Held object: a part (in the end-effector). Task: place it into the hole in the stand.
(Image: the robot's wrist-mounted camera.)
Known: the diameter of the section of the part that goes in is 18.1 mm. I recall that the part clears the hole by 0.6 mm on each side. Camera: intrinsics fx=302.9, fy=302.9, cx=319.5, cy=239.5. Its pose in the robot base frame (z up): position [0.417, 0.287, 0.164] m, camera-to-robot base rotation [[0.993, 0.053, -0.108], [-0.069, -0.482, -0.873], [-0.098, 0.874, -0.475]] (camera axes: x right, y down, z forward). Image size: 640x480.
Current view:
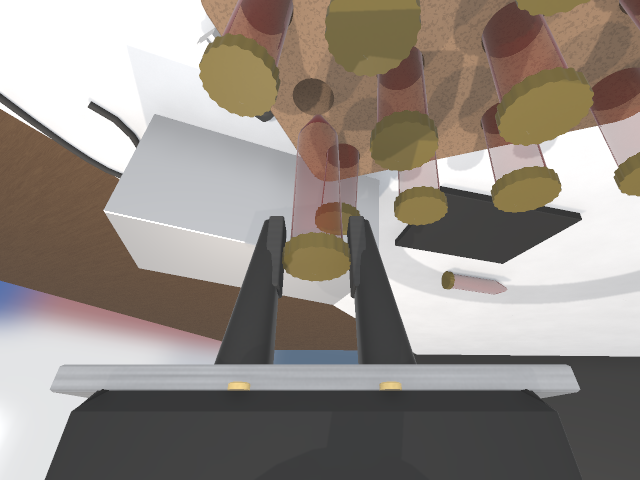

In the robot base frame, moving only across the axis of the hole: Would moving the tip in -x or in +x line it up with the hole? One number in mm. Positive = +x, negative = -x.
-2.2
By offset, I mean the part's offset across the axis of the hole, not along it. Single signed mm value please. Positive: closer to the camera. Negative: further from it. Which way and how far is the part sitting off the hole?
-7.3
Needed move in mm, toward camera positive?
7.3 mm
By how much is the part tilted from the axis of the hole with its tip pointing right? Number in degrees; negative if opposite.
-4
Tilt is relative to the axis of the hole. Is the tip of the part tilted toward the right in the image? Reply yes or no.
no
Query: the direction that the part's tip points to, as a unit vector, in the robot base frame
[-0.10, -0.10, -0.99]
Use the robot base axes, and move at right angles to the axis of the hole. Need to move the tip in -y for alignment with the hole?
No
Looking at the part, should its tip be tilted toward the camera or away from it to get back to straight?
toward
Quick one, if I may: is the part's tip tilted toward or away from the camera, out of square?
Away
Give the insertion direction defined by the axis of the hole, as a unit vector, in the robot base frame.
[0.00, 0.00, -1.00]
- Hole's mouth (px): [313, 97]
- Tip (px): [318, 118]
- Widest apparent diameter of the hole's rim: 42 px
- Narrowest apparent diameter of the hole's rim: 36 px
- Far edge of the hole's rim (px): [310, 115]
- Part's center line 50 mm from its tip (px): [317, 195]
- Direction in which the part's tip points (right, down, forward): [0.00, -0.82, 0.57]
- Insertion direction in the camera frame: [0.10, -0.87, 0.48]
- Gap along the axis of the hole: 4.3 mm
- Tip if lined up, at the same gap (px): [312, 104]
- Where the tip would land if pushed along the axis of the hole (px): [319, 112]
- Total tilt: 8°
